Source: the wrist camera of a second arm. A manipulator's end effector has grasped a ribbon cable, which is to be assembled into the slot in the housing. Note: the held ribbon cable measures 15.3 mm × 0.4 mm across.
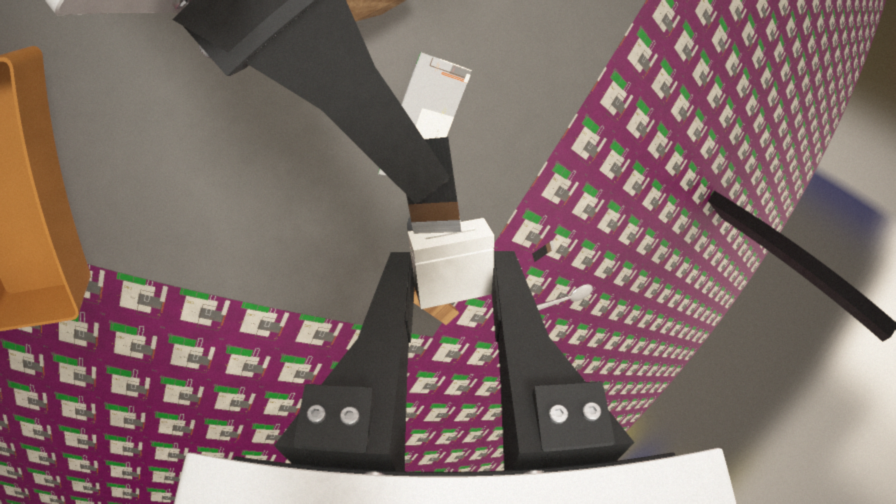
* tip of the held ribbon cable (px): (437, 232)
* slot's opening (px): (450, 233)
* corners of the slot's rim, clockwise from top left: (425, 237), (474, 228), (475, 229), (425, 239)
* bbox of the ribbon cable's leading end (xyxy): [414, 231, 461, 233]
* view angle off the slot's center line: 55°
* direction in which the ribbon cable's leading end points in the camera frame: [0.14, 0.86, 0.49]
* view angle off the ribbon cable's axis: 64°
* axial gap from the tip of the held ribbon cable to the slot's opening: 0.0012 m
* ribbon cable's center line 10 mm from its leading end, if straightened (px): (435, 204)
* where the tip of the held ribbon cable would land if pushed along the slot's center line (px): (437, 235)

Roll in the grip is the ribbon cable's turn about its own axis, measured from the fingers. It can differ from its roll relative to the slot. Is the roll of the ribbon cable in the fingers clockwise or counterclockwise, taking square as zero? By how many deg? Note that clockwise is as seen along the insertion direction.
clockwise, 25°

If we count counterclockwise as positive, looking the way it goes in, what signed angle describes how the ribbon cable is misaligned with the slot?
-24°

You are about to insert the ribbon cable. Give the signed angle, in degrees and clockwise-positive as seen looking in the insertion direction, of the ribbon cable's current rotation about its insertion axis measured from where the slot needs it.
+24°

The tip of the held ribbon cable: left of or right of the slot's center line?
left

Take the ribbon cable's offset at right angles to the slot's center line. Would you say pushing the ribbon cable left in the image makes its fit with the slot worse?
Yes

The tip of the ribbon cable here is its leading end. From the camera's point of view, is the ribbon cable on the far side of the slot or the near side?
The near side

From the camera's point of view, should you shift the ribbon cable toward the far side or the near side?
The far side

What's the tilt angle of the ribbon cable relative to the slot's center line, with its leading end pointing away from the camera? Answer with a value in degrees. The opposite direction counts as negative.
-8

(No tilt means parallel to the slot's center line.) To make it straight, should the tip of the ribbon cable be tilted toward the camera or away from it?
The tip should be tilted 8° away from the camera.

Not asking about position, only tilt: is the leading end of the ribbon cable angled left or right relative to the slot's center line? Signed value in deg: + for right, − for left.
5

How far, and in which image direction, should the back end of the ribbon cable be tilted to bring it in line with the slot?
5° to the right
